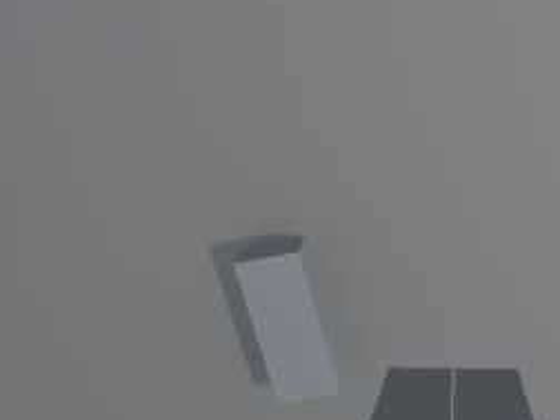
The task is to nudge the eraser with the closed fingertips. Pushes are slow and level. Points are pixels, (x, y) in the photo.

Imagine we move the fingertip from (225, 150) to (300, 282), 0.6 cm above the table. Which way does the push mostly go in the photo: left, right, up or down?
down

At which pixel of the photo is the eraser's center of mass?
(291, 321)

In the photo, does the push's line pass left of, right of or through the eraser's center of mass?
Right of it

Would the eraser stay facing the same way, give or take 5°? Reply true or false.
false
